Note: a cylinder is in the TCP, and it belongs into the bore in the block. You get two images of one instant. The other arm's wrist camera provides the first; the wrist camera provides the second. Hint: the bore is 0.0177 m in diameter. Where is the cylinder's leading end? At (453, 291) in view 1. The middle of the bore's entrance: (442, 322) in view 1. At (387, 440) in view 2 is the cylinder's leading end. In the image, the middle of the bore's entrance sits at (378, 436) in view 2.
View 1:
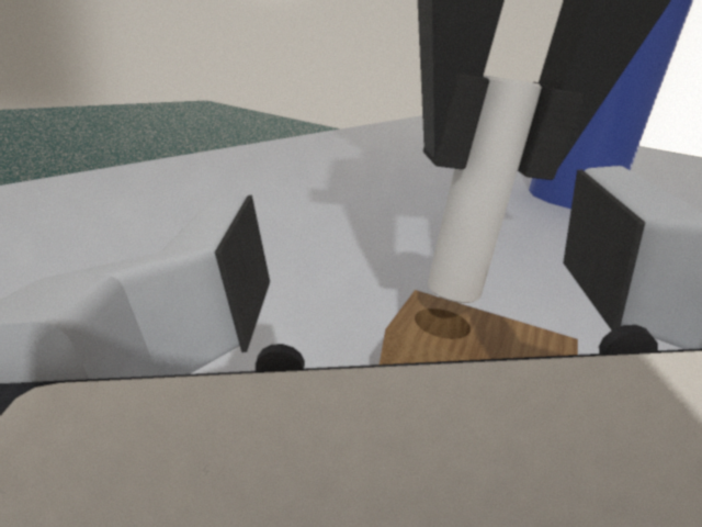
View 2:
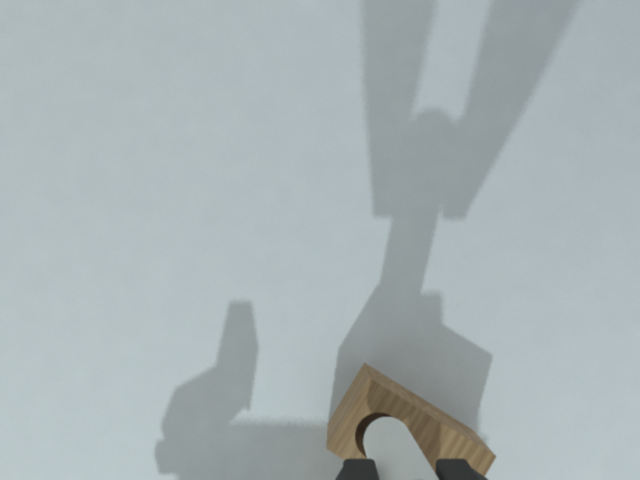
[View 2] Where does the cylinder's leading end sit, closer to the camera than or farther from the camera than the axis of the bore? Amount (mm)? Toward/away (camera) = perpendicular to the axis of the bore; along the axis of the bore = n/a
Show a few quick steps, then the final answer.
View 2: tip at (387, 440), bore at (378, 436)
View 1: tip at (453, 291), bore at (442, 322)
Let g be the gap along the axis, d the offset away from view 2's camera, and s the offset to the right in view 2
s ≈ 2.4 mm
In view 2 it looks 1.9 mm out along the axis: 0.3 g + 0.96 d - 0.02 s = 1.9
In view 1 it looks 10.3 mm out along the axis: 0.87 g - 0.38 d + 0.32 s = 10.3
Solving: g = 10.4 mm, d = -1.2 mm
So: Closer, 1.2 mm

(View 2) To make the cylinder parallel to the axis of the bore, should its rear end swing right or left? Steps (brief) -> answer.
Tip at (387, 440)
30 mm back along its center line: (400, 470)
If it were straight, that would be at (396, 472)
The difference has a component of 3.7 px right
At about 3.41 px/mm, that's 3.7 / 3.41 = 1.1 mm
Its rear end leans asin(1.1 / 30) = 2° that way, so its tip points left
So: Left

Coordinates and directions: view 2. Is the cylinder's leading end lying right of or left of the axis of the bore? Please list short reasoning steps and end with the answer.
Tip at (387, 440), bore at (378, 436)
Gap along the axis ≈ 10.5 mm
Pushed straight in, it lands at (384, 431)
Its miss has a component of 6.6 px right
Scale that way ≈ 2.72 px/mm
Offset = 6.6 / 2.72 = 2.4 mm
So: Right
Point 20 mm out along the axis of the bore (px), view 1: (455, 265)
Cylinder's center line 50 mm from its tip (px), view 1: (496, 125)
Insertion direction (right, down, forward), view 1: [-0.12, 0.90, 0.42]
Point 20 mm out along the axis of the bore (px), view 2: (383, 455)
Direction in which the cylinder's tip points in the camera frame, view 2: [0.00, 0.08, 1.00]
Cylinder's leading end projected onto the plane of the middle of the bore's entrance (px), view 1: (446, 319)
